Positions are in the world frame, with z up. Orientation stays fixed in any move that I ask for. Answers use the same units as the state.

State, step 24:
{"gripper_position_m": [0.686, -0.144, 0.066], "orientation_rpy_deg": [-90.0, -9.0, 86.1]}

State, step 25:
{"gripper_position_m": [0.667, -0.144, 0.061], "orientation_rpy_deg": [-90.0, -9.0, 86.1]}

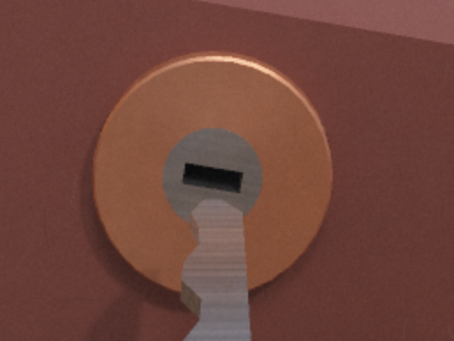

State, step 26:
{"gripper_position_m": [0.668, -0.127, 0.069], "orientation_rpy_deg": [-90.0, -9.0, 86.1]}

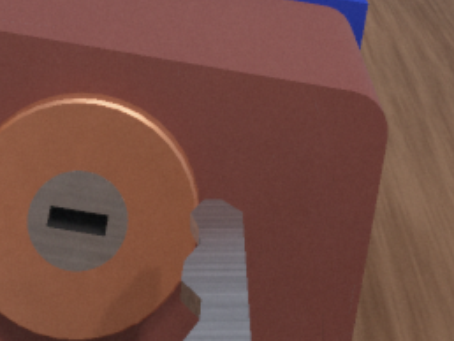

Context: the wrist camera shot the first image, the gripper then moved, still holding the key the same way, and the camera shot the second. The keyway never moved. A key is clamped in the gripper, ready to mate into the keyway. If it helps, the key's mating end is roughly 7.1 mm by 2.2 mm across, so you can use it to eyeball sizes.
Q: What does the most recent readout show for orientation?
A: [-90.0, -9.0, 86.1]

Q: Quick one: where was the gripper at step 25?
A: [0.667, -0.144, 0.061]

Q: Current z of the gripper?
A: 0.069 m
